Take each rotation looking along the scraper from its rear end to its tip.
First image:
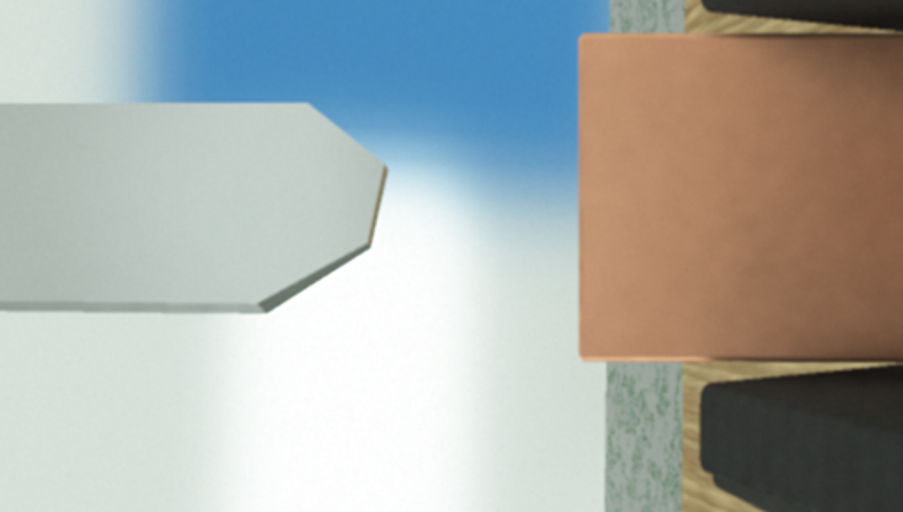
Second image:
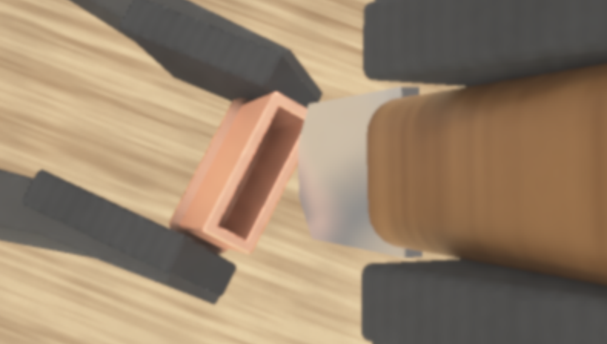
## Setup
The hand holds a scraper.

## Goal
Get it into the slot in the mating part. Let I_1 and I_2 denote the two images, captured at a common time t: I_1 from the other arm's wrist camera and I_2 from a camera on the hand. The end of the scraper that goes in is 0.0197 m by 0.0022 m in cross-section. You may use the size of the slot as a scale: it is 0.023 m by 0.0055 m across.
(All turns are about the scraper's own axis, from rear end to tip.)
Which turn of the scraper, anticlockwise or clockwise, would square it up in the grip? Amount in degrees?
2 deg clockwise

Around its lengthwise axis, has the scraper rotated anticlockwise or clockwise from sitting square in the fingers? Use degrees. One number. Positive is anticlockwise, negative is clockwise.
2

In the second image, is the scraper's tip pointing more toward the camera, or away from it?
Away
